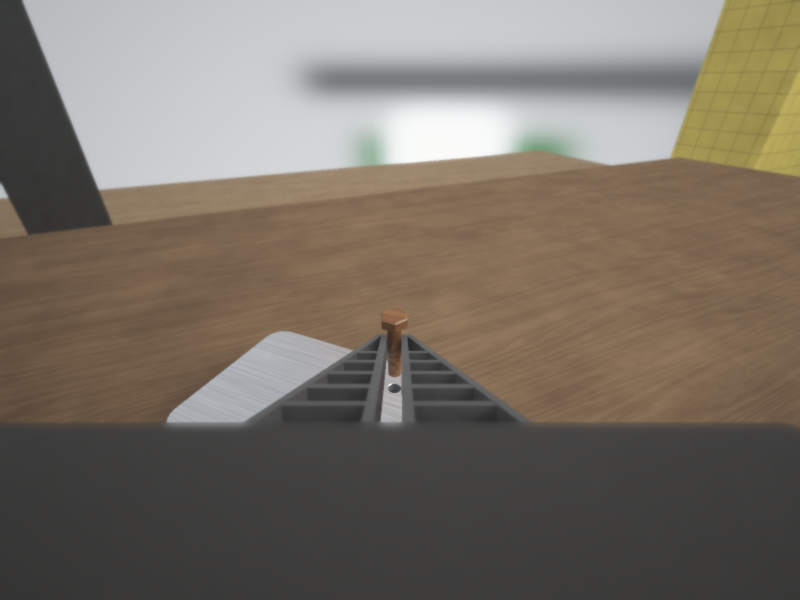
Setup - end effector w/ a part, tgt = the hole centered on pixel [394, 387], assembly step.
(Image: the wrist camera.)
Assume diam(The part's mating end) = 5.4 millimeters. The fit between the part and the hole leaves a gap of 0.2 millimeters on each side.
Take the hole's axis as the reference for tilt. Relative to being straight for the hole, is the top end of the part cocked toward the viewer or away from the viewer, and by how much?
Toward the viewer, 2.2°
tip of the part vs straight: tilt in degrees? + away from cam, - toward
+2.2°
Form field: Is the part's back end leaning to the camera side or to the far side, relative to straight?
The back end leans 2.2° to the camera side.
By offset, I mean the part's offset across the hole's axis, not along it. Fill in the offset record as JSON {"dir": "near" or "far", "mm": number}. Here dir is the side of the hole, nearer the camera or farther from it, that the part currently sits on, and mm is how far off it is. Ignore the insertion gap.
{"dir": "near", "mm": 8.5}
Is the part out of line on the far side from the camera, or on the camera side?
On the camera side, 8.5 mm.
